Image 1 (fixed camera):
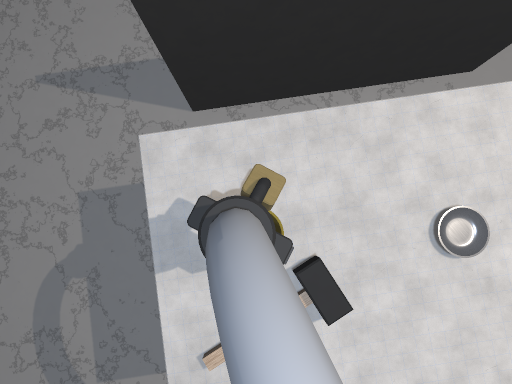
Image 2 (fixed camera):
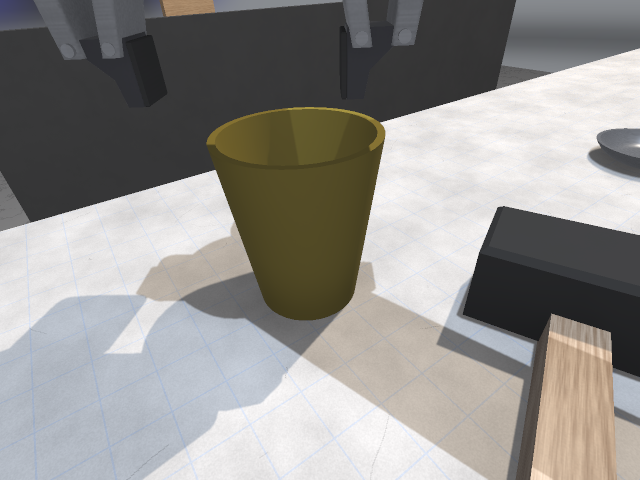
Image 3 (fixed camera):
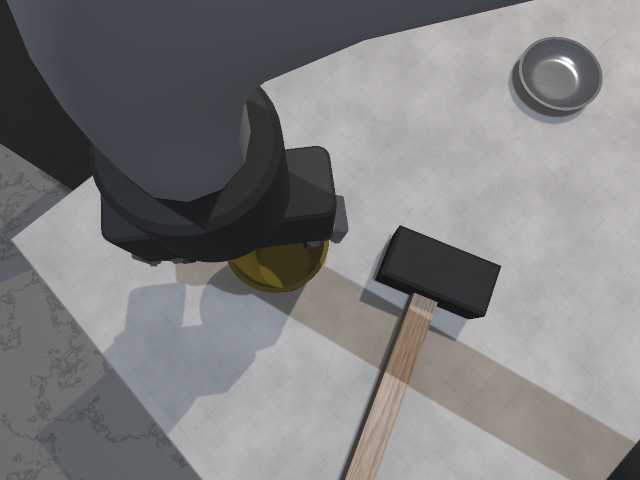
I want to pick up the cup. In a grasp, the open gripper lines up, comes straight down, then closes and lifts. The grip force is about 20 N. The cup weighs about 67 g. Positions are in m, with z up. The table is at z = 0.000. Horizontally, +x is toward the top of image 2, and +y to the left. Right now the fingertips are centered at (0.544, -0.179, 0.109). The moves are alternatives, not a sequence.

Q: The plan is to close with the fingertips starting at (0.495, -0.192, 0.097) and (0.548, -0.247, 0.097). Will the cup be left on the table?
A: Yes

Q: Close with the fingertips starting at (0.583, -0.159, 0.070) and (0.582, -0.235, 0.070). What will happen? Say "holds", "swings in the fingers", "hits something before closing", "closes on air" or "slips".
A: slips

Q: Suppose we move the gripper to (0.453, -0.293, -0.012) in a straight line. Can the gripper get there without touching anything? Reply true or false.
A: false
